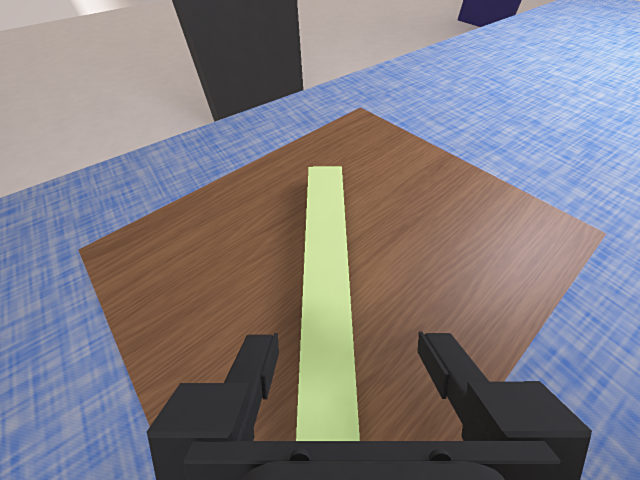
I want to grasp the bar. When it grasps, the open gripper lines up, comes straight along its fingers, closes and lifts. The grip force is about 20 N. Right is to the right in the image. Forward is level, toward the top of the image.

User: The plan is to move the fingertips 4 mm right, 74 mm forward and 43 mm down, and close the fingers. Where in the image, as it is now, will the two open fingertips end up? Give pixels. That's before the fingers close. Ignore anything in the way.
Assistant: (300, 260) and (387, 259)

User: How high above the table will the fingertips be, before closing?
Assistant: 14 mm

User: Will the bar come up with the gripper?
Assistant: Yes
